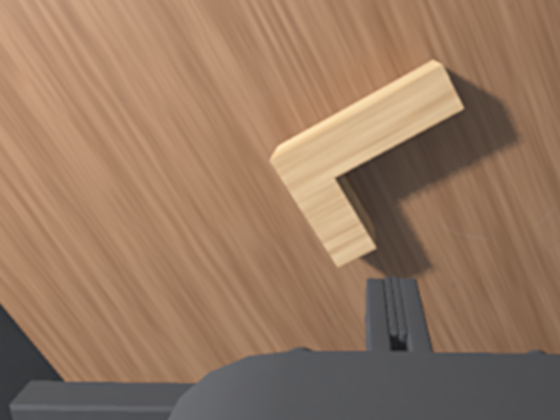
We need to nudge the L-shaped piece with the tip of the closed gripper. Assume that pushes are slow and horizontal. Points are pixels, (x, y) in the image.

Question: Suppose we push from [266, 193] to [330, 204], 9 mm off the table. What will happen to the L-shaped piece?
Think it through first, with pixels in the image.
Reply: In the image, it goes mostly right.
The center of mass is at [355, 156].
The push's line passes below the center of mass.
Pushing right, below the center of mass, turns it counterclockwise.
Answer: It slides, and turns counterclockwise by about 15° (seen from above).
